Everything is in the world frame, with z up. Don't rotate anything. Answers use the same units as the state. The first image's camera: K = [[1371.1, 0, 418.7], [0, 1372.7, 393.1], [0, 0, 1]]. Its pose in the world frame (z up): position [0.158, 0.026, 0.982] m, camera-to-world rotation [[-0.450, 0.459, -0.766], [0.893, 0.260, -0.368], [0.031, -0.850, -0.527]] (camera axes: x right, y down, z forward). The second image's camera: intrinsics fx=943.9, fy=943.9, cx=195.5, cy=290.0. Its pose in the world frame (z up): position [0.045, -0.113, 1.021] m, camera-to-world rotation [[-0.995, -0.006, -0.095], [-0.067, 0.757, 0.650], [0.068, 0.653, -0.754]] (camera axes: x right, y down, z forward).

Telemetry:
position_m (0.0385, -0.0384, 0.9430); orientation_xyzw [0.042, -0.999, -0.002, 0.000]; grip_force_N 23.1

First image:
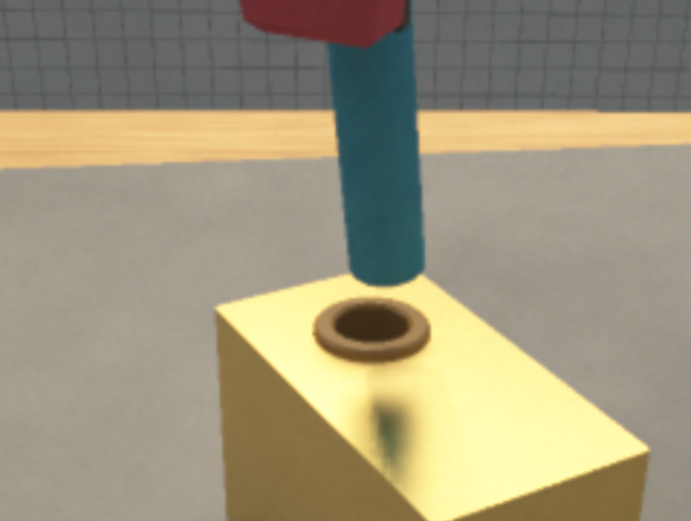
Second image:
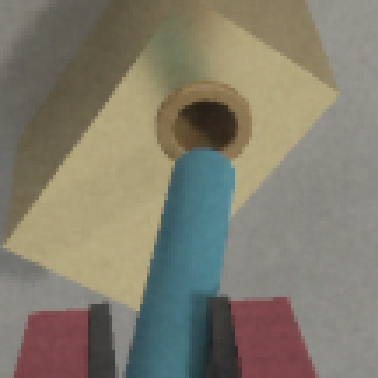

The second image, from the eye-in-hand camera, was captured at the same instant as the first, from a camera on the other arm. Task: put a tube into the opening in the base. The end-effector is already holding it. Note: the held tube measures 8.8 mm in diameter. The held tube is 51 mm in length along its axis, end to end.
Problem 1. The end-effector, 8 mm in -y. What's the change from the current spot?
(0.0000, -0.0080, 0.0000)

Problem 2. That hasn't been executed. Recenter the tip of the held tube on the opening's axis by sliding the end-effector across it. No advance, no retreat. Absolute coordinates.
(0.0378, -0.0406, 0.9430)
